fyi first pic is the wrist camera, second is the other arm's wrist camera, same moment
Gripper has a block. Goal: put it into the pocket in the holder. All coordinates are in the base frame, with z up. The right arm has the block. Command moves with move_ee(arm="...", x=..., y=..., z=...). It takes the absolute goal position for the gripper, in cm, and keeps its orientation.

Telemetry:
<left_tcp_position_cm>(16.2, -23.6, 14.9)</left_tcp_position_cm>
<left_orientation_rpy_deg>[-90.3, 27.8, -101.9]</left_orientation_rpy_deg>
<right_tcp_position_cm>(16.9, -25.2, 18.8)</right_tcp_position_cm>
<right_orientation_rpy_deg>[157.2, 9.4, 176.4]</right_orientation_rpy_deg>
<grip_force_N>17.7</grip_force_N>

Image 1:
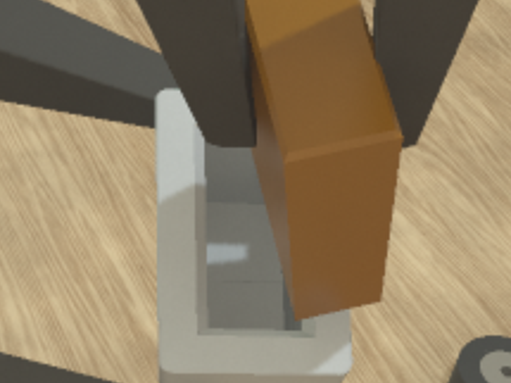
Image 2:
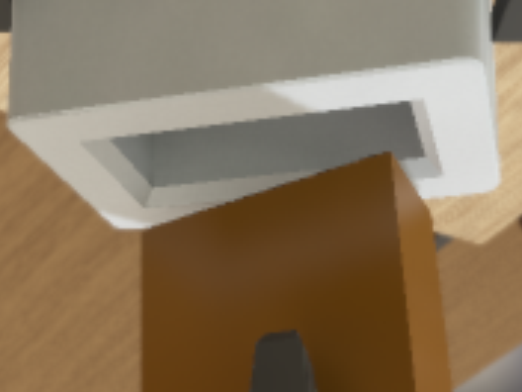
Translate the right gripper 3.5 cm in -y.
move_ee(arm="right", x=16.9, y=-28.7, z=18.8)
